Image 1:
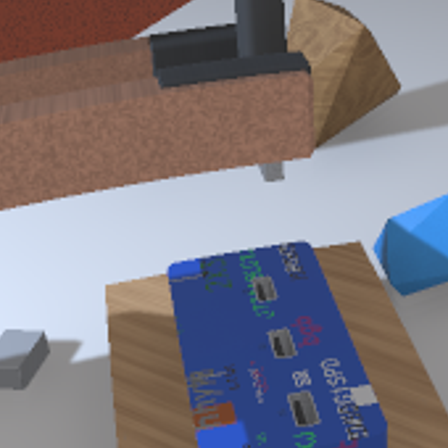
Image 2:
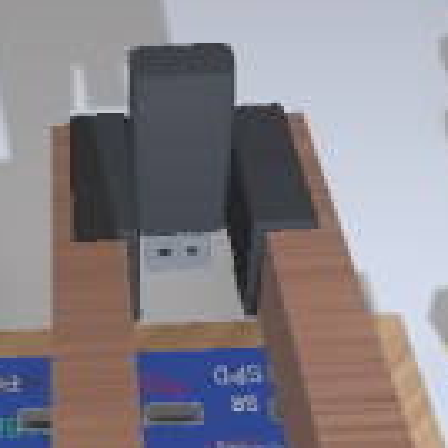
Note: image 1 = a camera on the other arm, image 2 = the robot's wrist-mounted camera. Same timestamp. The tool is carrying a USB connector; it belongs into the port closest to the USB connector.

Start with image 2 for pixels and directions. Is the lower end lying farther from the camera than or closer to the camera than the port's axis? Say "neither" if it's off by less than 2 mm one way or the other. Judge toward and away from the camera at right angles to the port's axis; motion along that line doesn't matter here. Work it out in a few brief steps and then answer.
Image 2: lower end at (177, 262), port at (172, 413)
Image 1: lower end at (270, 171), port at (282, 343)
Let g be the gap along the axis, d the offset away from image 2's camera, and s the offset to the right in image 2
s ≈ 0.1 mm
In image 2 it looks 28.6 mm out along the axis: 0.56 g + 0.83 d = 28.6
In image 1 it looks 41.1 mm out along the axis: 0.82 g + 0.01 d - 0.57 s = 41.1
Solving: g = 50.2 mm, d = 0.6 mm
Answer: neither
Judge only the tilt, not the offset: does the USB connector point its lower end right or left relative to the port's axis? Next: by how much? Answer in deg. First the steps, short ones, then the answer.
Lower end at (177, 262)
30 mm back along its center line: (179, 144)
If it were straight, that would be at (179, 144)
The difference has a component of 0.0 px left
At about 5.86 px/mm, that's 0.0 / 5.86 = 0.0 mm
Its upper end leans asin(0.0 / 30) = 0° that way
Answer: 0°
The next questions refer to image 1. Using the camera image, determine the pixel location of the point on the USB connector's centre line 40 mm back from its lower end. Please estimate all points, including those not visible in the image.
(259, 10)
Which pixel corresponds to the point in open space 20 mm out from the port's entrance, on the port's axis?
(276, 279)
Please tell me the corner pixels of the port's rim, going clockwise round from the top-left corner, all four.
(269, 332), (286, 329), (295, 354), (277, 358)
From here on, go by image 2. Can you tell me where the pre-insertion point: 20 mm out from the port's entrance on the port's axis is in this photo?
(174, 360)
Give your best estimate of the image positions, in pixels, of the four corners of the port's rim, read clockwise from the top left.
(145, 406), (198, 403), (201, 421), (146, 423)
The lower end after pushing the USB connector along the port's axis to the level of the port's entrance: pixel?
(173, 411)
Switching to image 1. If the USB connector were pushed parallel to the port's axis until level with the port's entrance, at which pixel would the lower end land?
(285, 343)
